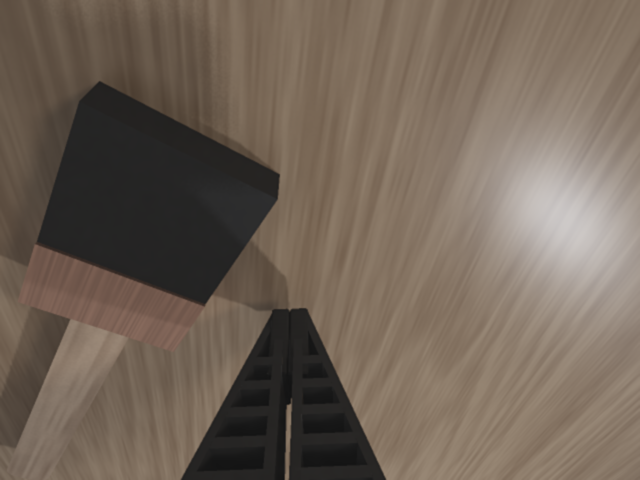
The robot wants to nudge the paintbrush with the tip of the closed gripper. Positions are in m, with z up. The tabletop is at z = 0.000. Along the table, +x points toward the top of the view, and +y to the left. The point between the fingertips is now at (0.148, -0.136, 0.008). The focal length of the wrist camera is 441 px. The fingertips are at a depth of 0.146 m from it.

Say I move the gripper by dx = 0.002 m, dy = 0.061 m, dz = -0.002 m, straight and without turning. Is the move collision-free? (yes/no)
no
